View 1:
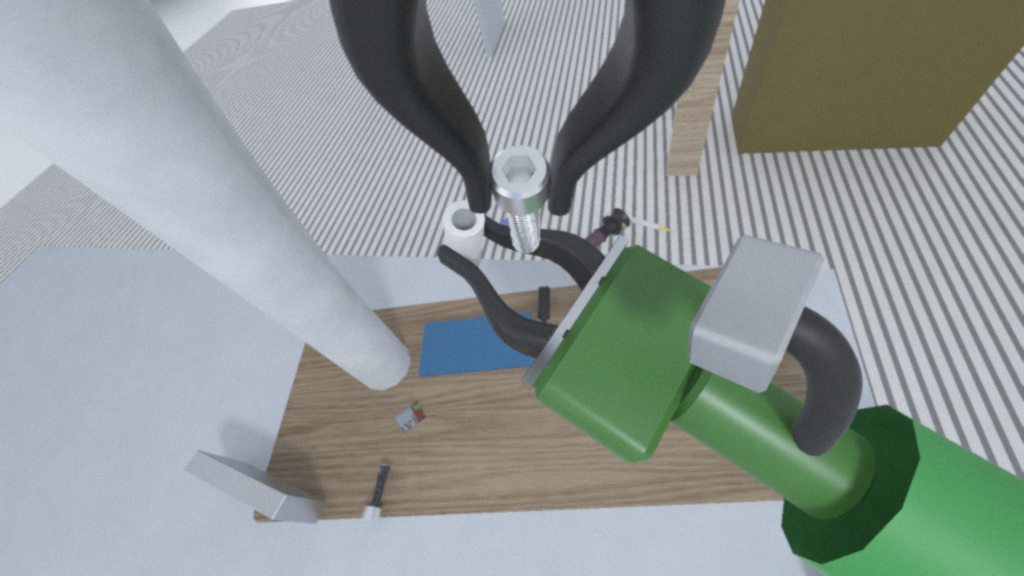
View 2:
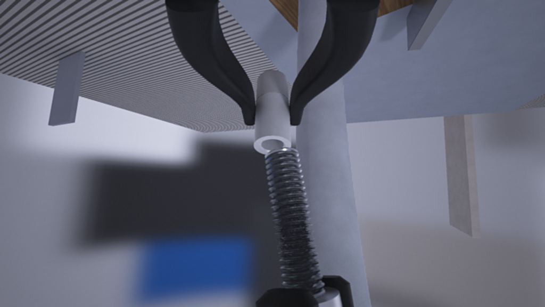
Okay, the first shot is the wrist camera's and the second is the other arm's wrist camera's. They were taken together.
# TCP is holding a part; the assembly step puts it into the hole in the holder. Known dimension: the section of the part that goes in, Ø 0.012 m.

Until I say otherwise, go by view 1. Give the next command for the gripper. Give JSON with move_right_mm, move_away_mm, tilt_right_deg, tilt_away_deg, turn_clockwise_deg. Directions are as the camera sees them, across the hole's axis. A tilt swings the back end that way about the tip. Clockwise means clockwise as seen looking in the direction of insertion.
{"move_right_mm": -29.7, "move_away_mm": 20.4, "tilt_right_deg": 10, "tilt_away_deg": 3, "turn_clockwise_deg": 0}
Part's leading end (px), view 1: (526, 241)
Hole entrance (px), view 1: (463, 218)
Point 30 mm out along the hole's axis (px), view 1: (463, 183)
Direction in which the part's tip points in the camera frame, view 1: [0.08, 0.29, 0.95]
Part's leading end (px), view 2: (281, 154)
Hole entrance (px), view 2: (272, 146)
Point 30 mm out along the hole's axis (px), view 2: (272, 199)
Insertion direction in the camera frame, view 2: [0.00, -0.87, 0.49]
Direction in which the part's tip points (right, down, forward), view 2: [-0.13, -0.92, 0.37]
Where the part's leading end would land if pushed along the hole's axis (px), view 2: (280, 99)
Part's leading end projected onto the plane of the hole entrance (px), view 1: (519, 263)
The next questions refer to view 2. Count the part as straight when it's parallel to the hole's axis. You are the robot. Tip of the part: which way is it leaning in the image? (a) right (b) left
b
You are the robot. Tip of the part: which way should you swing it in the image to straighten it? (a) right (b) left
a
